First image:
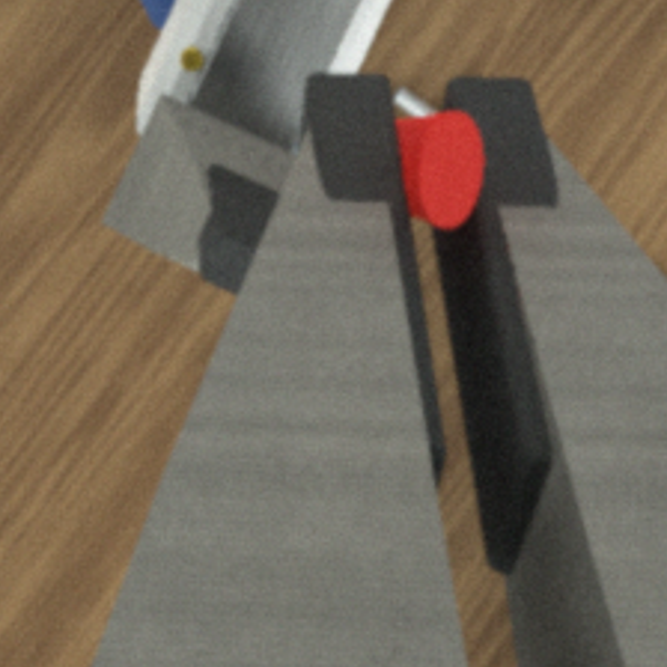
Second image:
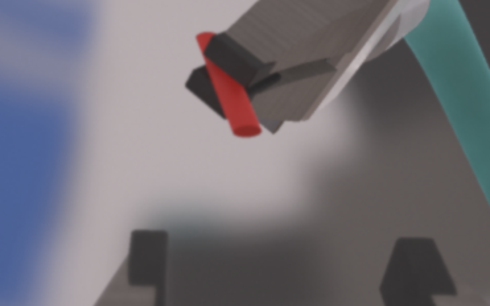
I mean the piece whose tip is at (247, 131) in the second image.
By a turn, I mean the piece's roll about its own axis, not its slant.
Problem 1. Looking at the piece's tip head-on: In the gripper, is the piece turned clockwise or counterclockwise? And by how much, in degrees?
counterclockwise, 10.1°

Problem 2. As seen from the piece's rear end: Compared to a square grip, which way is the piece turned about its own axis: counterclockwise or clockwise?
clockwise

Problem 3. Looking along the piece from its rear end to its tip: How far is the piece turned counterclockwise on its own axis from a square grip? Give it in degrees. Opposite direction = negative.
-10.1

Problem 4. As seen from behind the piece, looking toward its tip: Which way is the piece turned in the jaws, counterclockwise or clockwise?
clockwise
